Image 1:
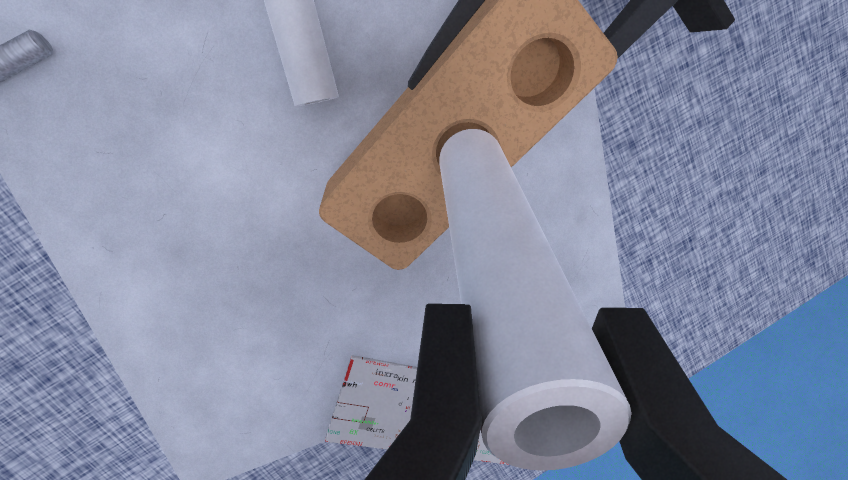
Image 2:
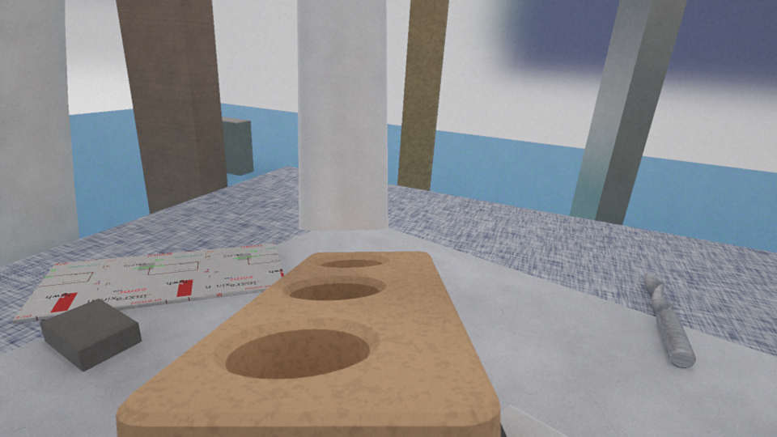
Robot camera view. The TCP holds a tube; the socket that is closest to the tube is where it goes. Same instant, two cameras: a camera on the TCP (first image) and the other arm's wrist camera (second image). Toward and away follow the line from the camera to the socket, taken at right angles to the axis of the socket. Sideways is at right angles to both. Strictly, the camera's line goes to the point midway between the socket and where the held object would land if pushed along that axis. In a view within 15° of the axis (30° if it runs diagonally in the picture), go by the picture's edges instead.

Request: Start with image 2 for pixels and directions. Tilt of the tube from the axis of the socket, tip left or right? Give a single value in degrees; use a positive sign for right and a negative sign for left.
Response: -1
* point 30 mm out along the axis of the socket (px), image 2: x=332, y=180
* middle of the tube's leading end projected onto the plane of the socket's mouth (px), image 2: x=345, y=288
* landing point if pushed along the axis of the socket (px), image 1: x=464, y=145

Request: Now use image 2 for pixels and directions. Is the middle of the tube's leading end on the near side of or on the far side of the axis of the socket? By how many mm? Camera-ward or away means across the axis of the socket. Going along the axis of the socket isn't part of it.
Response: near side, 2.2 mm

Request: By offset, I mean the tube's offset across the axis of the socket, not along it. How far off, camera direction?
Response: 2.2 mm too close to the camera.

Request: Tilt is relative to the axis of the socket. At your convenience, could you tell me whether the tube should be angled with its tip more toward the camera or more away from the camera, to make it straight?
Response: Away
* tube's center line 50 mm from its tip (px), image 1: x=492, y=227
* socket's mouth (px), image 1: x=466, y=153
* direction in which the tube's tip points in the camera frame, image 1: [-0.03, -0.55, 0.84]
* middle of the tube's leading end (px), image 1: x=470, y=159
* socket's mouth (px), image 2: x=335, y=286
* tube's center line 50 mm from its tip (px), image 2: x=342, y=46
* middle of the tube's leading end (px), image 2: x=343, y=228
